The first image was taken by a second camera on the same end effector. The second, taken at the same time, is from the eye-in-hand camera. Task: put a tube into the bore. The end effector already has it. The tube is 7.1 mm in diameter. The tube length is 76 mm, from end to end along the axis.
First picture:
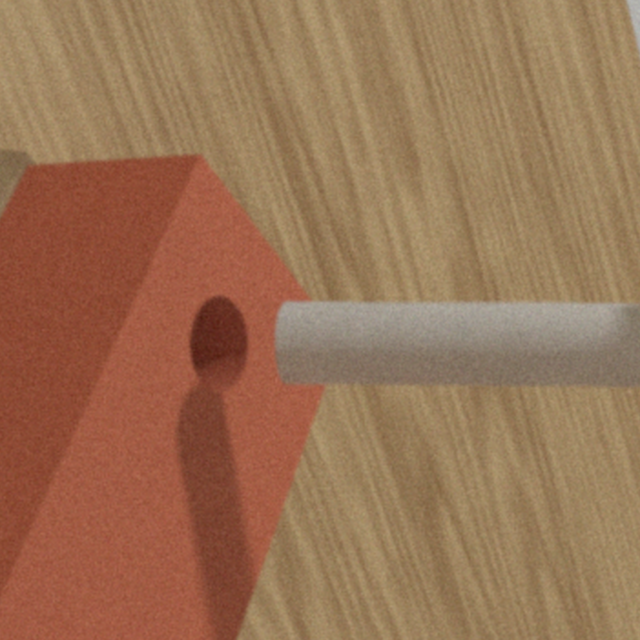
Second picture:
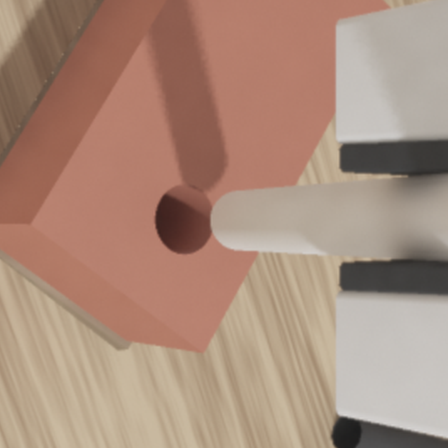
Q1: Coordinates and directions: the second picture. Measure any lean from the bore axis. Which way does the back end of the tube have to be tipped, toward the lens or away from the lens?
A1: Away from the lens

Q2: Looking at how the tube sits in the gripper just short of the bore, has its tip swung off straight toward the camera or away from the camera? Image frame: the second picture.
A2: Its tip has swung 17° away from the camera.

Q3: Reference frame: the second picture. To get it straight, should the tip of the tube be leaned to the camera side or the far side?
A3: Lean it 17° to the camera side.

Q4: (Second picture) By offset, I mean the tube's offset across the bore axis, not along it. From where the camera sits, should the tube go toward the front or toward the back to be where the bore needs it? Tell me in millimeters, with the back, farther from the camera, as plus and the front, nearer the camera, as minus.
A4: -2.3 mm

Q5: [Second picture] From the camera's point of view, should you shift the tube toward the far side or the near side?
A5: The near side
